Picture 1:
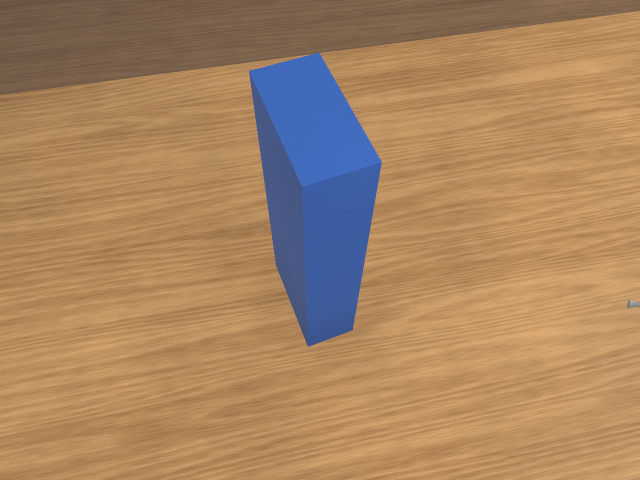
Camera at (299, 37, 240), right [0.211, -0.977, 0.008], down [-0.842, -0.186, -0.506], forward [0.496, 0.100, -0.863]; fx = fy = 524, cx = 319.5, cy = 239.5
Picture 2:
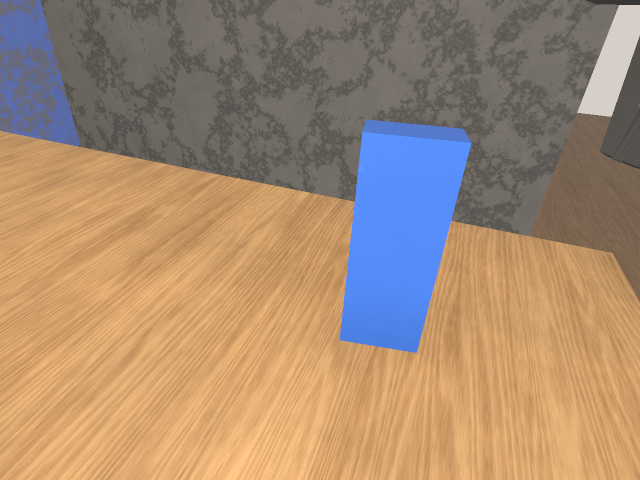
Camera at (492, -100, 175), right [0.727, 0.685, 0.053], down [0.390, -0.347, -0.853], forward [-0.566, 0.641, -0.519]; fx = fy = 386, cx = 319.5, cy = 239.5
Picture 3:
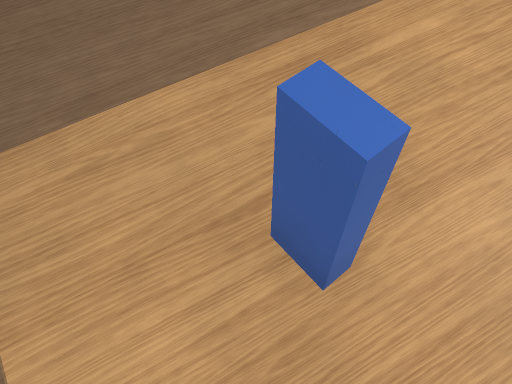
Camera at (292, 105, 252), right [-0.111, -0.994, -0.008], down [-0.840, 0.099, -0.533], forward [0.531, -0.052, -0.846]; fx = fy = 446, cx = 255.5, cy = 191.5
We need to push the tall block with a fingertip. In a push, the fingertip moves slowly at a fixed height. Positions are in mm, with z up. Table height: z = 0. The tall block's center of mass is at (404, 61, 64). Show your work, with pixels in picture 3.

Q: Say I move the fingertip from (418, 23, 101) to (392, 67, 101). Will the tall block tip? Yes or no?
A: Center of mass: (321, 196)
Path: (408, 117) to (324, 174)
The push is 101 mm up, and the edge of the base is 13 mm past the center of mass.
Tipping takes table friction over about 0.1, and most tables have more.
Answer: Yes
